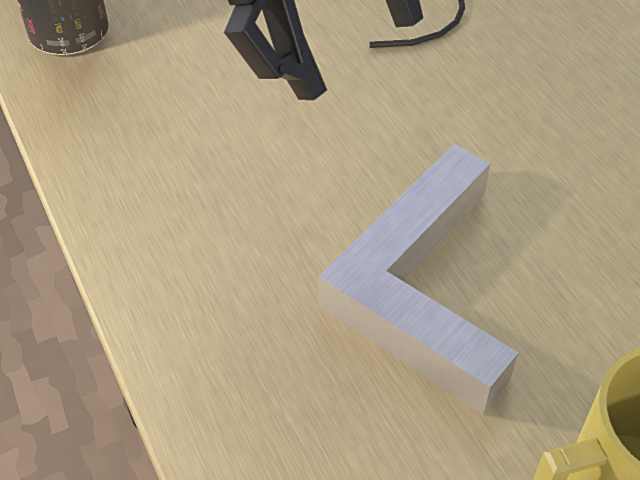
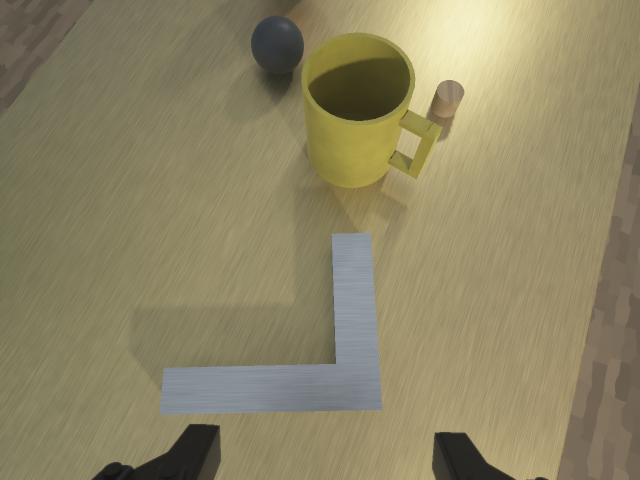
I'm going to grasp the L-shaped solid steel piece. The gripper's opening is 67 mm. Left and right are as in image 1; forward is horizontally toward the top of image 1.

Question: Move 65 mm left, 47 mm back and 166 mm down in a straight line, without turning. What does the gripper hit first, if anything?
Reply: Nothing
